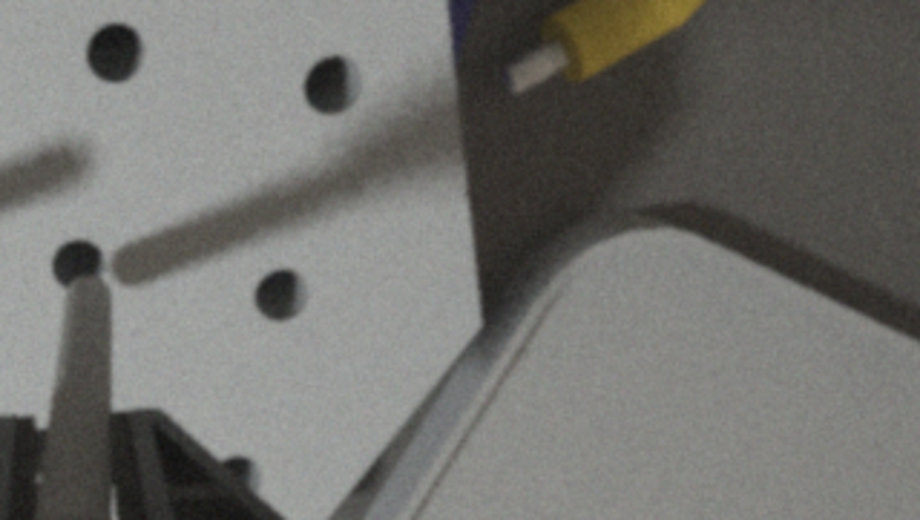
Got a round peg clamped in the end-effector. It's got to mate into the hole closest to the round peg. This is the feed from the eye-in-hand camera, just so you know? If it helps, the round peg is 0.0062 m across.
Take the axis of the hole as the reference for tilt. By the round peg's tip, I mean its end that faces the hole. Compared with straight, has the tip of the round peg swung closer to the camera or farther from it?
farther

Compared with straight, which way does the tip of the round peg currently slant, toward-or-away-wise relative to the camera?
Away from the camera

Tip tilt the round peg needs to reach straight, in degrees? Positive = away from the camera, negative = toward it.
-2°

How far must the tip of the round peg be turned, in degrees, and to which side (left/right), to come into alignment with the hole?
3 degrees, left

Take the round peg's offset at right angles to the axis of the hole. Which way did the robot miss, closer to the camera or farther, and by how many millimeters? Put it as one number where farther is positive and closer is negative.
+2.1 mm

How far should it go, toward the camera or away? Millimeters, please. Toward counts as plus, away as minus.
+2.1 mm

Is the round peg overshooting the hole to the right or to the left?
right
